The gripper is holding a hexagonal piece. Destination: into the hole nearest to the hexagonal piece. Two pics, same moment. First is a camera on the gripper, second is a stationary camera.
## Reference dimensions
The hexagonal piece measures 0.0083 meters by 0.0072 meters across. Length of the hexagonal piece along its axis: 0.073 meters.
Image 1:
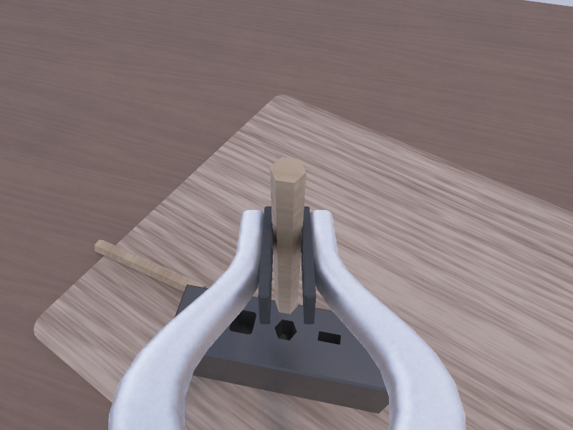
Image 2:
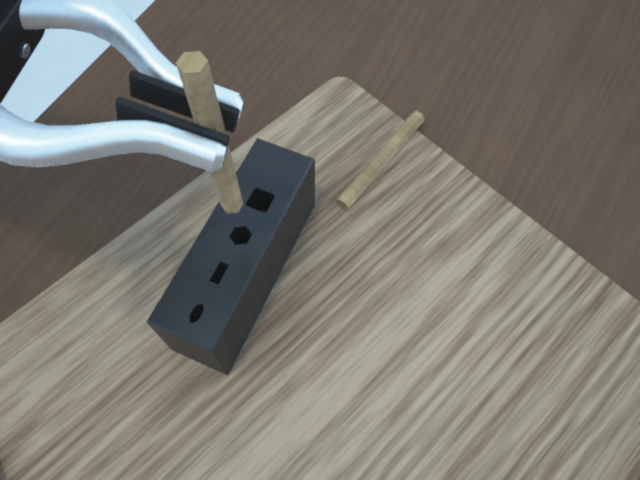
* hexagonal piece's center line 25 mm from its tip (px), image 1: (286, 272)
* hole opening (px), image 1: (285, 329)
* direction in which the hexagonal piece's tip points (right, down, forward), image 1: [-0.01, 0.58, 0.81]
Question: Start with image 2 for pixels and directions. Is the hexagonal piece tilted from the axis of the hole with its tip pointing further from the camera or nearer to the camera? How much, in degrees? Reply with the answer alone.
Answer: 0°
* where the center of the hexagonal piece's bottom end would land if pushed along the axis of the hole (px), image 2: (240, 235)
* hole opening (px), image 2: (240, 235)
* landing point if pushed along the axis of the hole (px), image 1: (286, 329)
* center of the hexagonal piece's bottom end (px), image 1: (286, 304)
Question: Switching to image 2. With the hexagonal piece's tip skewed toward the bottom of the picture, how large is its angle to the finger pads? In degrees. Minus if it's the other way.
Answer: 0
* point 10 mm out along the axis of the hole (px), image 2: (237, 223)
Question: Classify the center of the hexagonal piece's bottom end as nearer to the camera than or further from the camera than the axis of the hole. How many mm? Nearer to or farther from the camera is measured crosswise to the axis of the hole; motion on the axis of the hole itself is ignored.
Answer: nearer, 0.3 mm
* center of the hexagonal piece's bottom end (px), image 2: (232, 204)
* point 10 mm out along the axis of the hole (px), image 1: (285, 320)
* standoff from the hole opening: 25.8 mm
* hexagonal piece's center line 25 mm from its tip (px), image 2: (221, 167)
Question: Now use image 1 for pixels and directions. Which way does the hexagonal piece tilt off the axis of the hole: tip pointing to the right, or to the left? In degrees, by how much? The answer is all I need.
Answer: 0°
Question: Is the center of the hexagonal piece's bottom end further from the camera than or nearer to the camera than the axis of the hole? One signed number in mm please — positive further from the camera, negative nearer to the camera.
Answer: 0.2
